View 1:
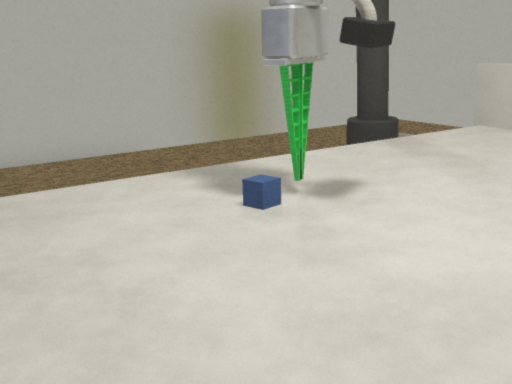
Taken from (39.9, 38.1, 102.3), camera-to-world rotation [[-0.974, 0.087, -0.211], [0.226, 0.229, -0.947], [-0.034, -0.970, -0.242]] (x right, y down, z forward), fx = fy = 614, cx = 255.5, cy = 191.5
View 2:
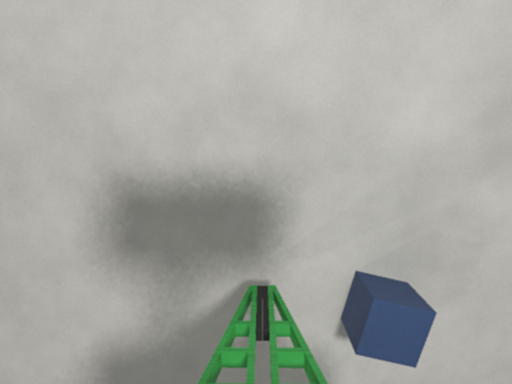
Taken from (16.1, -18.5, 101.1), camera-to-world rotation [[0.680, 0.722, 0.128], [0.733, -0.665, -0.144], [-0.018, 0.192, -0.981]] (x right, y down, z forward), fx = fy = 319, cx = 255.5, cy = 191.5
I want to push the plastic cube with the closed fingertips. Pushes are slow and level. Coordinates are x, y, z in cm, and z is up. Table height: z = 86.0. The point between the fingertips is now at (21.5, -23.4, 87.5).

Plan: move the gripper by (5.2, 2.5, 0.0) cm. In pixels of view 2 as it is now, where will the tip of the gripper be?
(376, 332)

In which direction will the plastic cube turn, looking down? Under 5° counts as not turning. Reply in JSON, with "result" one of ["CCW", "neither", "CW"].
{"result": "CCW"}
